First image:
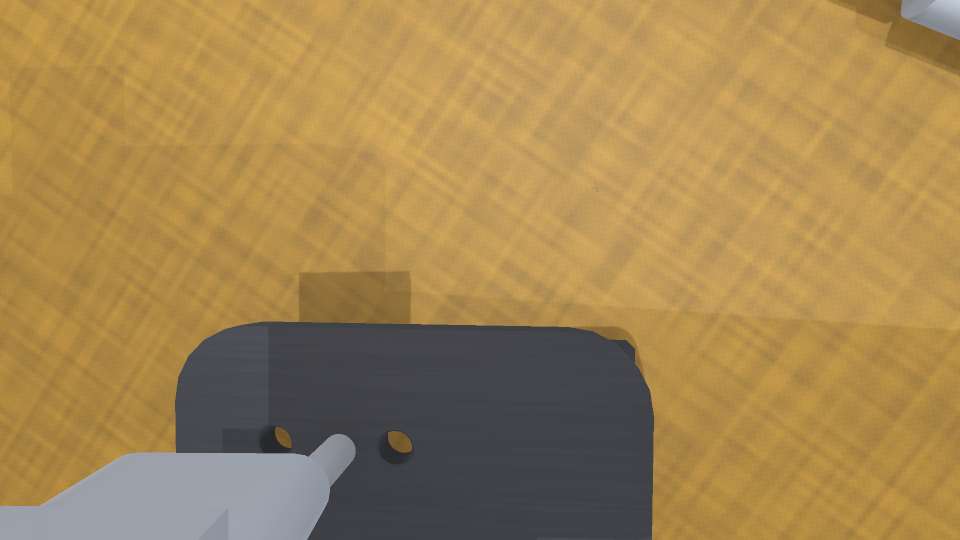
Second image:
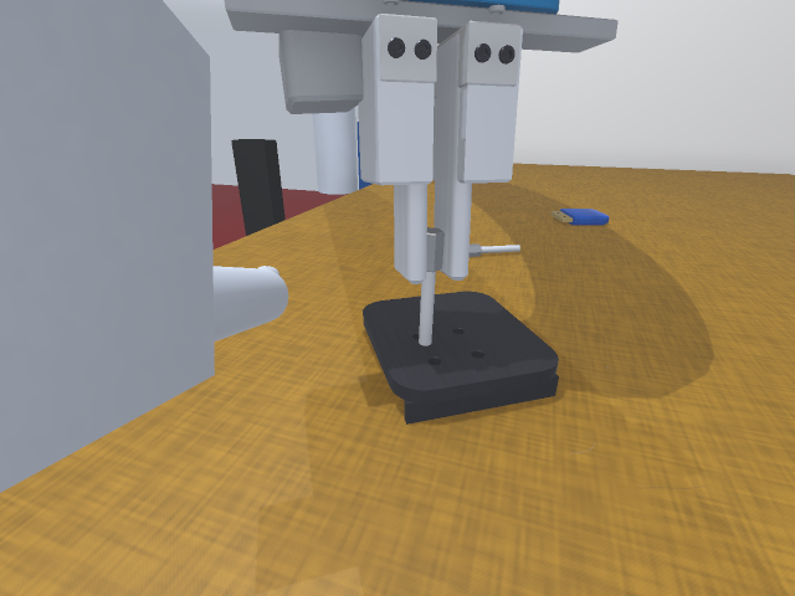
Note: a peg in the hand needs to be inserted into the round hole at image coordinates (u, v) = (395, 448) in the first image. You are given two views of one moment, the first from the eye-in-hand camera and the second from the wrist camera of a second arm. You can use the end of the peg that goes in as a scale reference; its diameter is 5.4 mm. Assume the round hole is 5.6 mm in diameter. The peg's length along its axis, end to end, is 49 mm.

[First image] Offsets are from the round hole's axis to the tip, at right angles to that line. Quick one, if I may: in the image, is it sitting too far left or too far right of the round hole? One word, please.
left
